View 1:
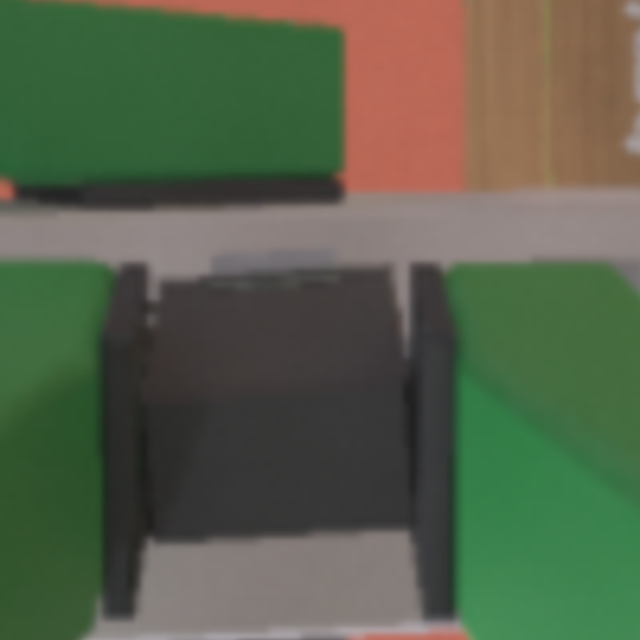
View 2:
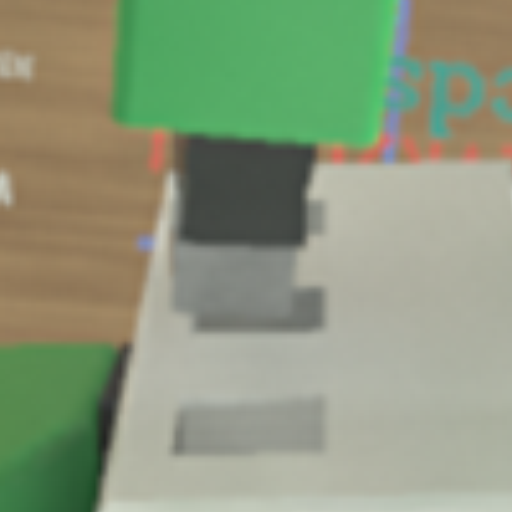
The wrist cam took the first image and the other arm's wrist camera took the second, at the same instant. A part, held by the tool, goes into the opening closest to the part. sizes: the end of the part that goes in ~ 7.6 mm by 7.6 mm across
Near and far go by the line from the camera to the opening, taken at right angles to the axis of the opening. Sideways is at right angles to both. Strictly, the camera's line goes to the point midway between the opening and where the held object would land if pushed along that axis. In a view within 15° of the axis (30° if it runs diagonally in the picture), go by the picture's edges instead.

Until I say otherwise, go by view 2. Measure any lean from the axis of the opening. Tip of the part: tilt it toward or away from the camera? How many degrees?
Toward, 15°
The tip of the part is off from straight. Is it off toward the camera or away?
away
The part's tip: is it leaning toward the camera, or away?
away
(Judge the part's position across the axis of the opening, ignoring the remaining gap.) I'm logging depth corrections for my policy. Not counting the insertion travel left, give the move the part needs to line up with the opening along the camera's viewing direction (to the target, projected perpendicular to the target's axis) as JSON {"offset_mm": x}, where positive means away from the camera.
{"offset_mm": 1.4}
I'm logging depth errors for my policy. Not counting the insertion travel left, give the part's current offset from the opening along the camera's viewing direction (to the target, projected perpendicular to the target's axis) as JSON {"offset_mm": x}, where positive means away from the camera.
{"offset_mm": -1.4}
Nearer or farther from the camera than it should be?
nearer
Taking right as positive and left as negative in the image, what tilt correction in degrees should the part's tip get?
6°
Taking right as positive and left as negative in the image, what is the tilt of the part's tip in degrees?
-6°
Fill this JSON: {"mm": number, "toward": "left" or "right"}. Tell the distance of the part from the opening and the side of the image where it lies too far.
{"mm": 1.9, "toward": "left"}
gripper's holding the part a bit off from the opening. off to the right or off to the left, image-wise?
to the left
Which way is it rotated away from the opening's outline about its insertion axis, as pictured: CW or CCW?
CCW
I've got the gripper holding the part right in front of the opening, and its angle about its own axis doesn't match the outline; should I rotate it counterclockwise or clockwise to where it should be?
Rotate it 5° clockwise.
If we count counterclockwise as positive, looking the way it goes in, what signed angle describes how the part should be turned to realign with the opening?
-5°
